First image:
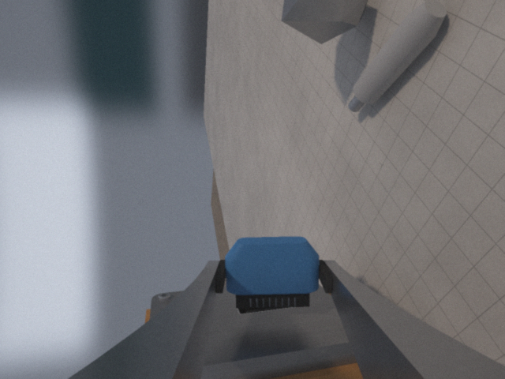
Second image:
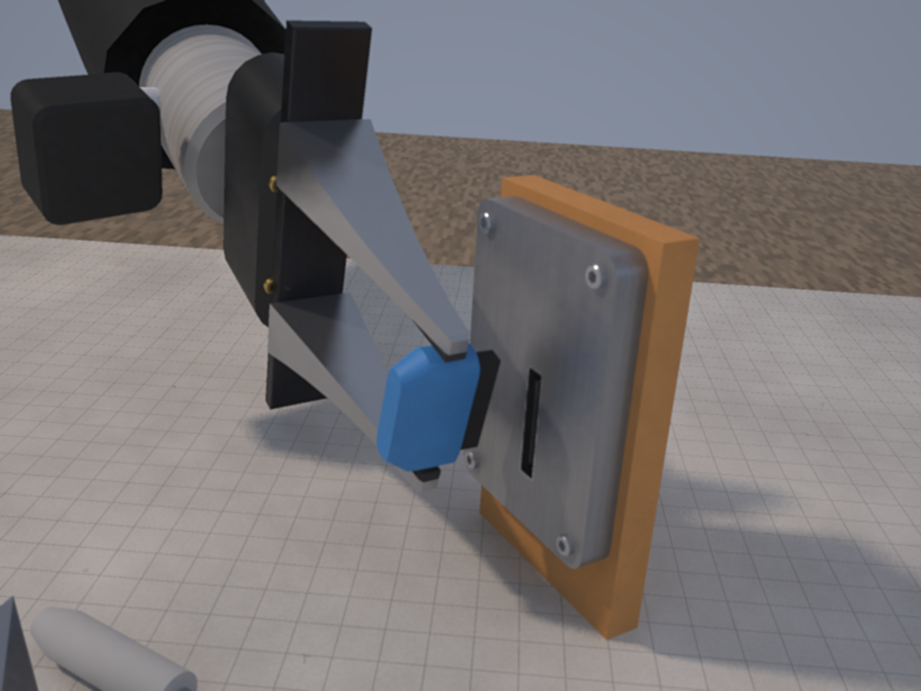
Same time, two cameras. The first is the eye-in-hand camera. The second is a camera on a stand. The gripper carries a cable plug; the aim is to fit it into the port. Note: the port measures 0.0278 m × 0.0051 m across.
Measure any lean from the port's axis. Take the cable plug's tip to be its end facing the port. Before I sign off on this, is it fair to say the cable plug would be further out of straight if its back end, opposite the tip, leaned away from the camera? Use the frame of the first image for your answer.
No
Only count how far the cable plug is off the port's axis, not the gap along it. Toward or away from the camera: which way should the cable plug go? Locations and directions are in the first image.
Away from the camera
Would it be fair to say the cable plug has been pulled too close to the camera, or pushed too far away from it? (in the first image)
pulled
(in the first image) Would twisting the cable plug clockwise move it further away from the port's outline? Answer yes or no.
Yes
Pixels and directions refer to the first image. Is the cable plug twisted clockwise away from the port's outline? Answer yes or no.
Yes
